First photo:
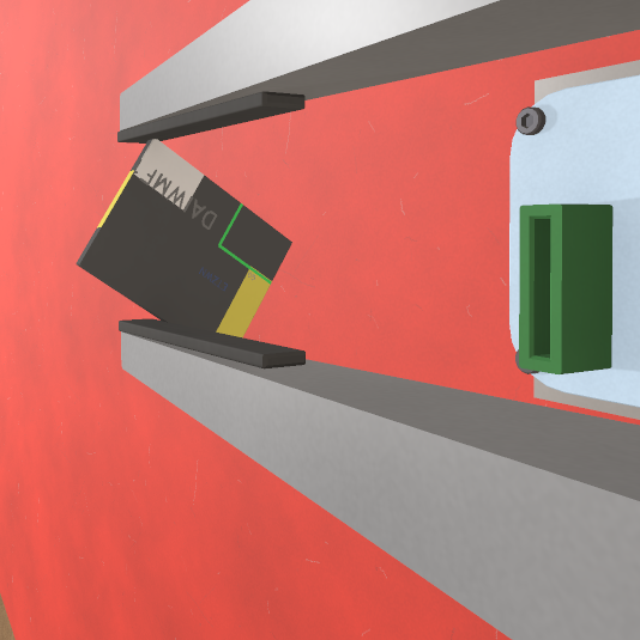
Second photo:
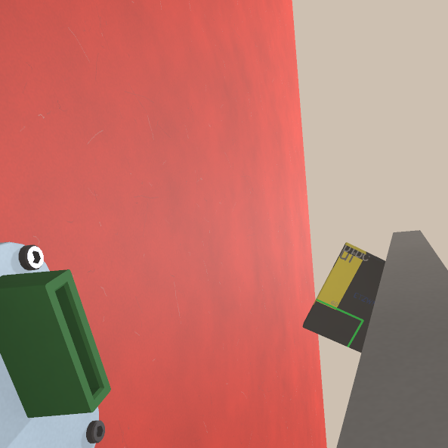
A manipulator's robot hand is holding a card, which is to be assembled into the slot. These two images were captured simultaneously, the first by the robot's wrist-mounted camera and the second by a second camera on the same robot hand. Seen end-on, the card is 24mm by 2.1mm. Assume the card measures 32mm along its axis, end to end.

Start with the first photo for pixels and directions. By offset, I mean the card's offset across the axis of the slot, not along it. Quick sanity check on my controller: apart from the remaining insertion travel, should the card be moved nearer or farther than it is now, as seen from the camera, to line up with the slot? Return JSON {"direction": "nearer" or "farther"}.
{"direction": "nearer"}

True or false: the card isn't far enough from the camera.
False

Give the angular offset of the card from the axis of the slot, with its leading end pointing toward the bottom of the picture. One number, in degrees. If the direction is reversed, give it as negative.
32.6

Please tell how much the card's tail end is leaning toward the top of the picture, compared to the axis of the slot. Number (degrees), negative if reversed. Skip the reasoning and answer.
32.6

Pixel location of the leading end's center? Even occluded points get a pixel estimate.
[258, 301]

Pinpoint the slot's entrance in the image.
[539, 288]

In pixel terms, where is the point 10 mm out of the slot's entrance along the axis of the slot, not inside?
[501, 290]

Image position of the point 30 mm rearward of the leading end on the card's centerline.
[125, 206]

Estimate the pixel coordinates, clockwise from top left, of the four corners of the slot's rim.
[532, 219], [548, 218], [547, 358], [531, 355]

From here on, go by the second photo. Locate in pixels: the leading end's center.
[323, 285]

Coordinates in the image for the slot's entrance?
[81, 342]

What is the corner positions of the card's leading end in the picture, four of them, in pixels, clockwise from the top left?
[345, 241], [345, 244], [302, 327], [303, 323]

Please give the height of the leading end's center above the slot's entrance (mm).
50.3 mm

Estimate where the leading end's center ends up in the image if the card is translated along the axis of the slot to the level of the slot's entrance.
[115, 303]

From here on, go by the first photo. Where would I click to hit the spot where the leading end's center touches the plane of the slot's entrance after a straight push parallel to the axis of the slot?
[469, 290]

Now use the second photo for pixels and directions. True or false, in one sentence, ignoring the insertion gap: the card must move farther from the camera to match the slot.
False, it must not move farther from the camera.

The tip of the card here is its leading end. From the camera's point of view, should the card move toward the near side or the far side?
Toward the near side.
